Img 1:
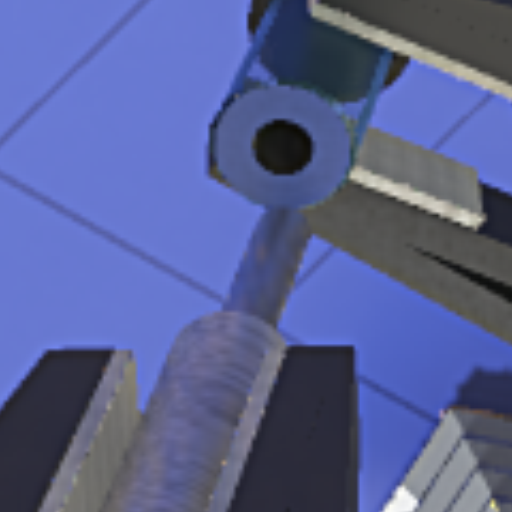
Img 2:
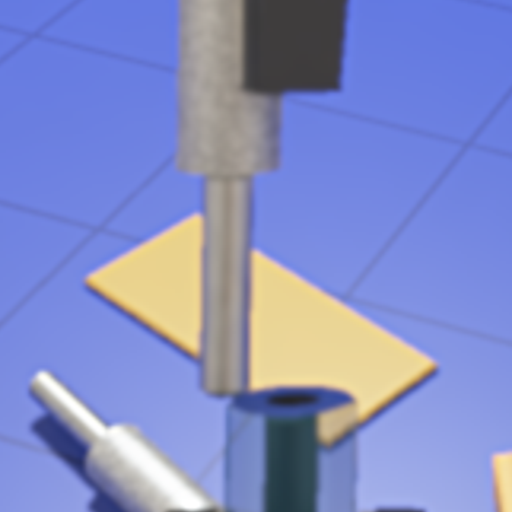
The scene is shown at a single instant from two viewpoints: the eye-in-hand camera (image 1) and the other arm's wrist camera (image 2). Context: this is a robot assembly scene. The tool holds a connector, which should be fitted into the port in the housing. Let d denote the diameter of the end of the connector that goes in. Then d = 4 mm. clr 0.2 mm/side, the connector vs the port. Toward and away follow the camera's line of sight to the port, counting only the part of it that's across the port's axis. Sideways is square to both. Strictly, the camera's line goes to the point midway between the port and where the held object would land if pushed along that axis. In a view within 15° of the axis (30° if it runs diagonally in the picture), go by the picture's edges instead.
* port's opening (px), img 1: (282, 147)
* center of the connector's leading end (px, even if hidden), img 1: (284, 226)
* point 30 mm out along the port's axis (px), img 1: (185, 383)
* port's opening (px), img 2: (292, 400)
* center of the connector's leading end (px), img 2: (224, 393)
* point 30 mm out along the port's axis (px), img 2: (300, 31)
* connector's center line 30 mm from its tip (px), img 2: (231, 17)
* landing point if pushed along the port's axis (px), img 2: (224, 408)
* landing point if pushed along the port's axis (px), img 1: (288, 218)
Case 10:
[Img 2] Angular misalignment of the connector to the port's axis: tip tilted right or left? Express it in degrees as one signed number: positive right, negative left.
0
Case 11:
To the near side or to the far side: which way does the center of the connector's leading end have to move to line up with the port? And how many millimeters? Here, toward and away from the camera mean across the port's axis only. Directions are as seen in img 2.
far side, 1.8 mm
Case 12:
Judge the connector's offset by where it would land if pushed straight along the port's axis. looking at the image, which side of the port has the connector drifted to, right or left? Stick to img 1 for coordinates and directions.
right
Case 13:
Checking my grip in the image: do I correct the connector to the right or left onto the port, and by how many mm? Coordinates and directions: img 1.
Left, 2.2 mm
